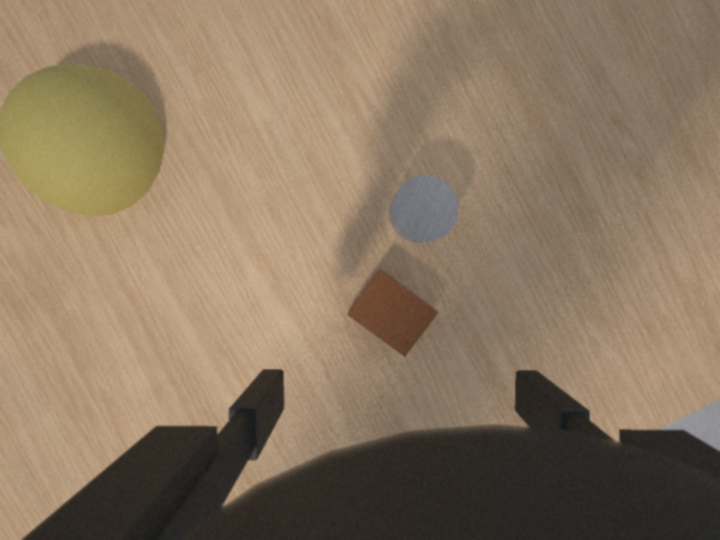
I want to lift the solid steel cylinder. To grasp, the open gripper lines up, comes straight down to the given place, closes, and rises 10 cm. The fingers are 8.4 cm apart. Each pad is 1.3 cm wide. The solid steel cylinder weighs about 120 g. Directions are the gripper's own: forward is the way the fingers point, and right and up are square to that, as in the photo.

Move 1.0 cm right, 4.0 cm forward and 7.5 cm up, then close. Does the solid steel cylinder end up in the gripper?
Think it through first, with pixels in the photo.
Open fingertips: (321, 197) and (508, 196)
Their height above the table: 1.5 cm
Way in: clear.
The fingers overlap it by 1.0 cm from their tips.
Width at the pads: 2.8 cm
Once gripped, the pads press on it head-on.
Weight: about 120 g
Center of mass: (421, 211), 0.6 cm horizontally from the middle of where it's gripped
The pads can hold that.
Answer: Yes.

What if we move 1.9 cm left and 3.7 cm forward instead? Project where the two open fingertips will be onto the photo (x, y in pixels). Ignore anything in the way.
(260, 361) and (444, 362)

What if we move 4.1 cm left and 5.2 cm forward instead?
(223, 353) and (394, 353)

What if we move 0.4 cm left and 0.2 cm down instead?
(274, 393) and (503, 395)

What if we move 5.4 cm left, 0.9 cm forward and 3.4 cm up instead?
(150, 296) and (366, 296)

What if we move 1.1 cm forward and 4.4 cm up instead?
(288, 268) and (507, 268)

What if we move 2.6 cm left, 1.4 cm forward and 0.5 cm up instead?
(226, 364) and (436, 365)
